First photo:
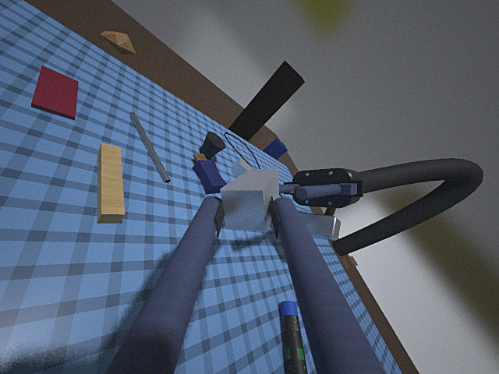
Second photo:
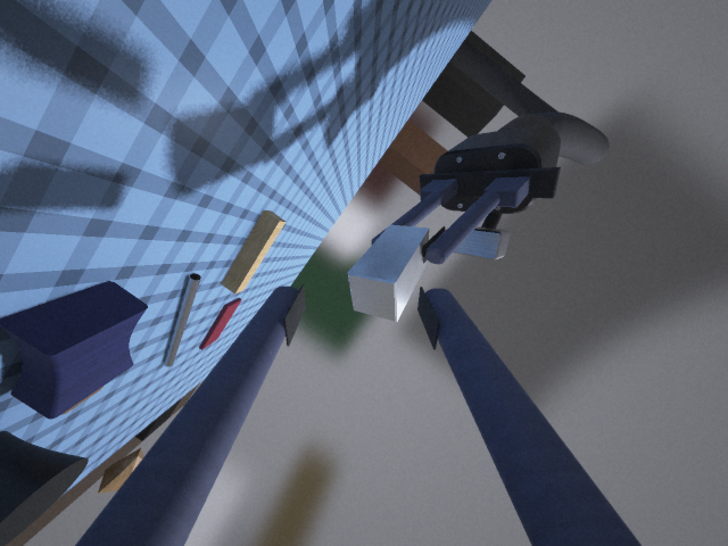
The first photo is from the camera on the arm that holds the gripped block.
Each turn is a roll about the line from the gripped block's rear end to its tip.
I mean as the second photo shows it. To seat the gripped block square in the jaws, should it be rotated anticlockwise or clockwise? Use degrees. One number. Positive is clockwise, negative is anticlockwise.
-6

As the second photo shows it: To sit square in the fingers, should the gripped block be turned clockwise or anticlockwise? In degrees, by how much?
Anticlockwise, 6°

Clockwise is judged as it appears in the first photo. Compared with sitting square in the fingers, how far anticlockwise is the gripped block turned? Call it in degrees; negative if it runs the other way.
6
